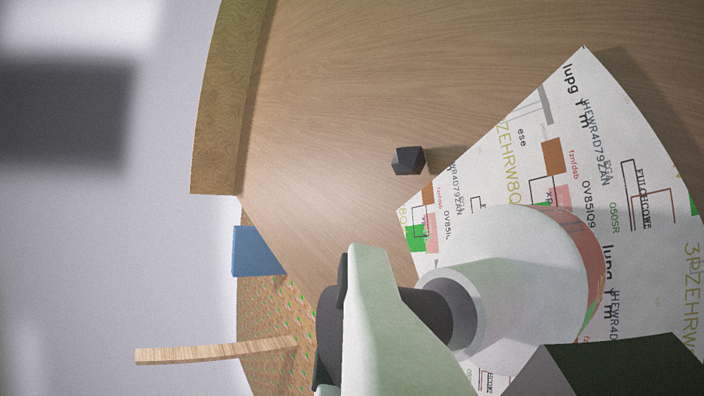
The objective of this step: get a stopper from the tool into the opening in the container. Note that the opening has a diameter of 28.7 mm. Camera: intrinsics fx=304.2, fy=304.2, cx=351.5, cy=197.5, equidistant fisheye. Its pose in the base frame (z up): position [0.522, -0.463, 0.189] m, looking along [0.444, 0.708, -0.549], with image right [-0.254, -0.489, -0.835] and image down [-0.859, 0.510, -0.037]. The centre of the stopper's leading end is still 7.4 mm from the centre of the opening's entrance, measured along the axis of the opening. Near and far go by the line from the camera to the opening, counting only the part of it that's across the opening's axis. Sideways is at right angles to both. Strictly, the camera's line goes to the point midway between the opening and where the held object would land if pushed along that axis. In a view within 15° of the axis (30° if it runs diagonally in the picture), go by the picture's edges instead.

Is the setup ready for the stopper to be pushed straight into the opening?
No. Swing the stopper's tail end 5° down in the image and 4° toward the camera, pivoting on its leading end. Then guide it straight in.
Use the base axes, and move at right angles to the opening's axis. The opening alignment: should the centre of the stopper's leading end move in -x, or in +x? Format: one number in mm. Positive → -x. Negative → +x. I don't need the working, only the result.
0.0
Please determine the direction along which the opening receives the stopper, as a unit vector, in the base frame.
[0.00, 0.00, -1.00]
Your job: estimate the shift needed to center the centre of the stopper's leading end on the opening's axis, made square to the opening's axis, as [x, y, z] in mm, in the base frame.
[0.0, 0.0, 0.0]
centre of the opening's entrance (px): (444, 316)
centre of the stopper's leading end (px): (430, 321)
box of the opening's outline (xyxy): [415, 277, 477, 354]
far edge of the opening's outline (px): (418, 325)
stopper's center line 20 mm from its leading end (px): (380, 330)
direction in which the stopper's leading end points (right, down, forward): [0.89, 0.08, 0.45]
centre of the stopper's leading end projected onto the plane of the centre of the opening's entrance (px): (444, 316)
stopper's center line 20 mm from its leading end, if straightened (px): (384, 335)
